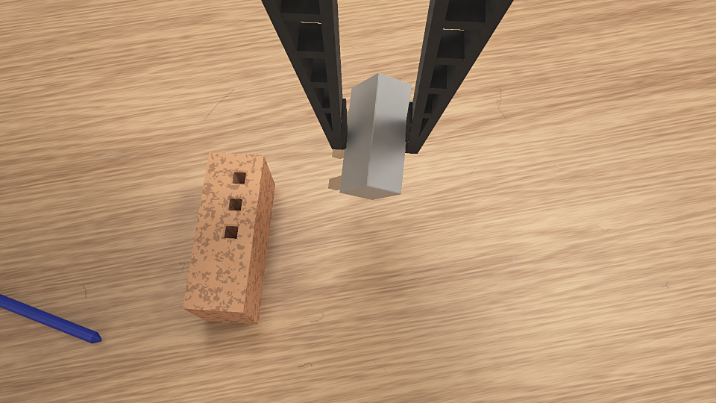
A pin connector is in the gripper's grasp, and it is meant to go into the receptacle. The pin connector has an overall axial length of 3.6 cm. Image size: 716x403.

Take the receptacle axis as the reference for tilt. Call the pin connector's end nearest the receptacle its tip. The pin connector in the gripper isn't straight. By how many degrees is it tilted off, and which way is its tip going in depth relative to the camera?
23°, tip away from the camera
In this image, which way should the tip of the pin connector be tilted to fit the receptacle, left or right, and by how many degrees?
Right, 24 degrees
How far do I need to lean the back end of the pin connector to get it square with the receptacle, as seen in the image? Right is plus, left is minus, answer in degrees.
-24°
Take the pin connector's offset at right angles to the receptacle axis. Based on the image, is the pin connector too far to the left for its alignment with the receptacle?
No
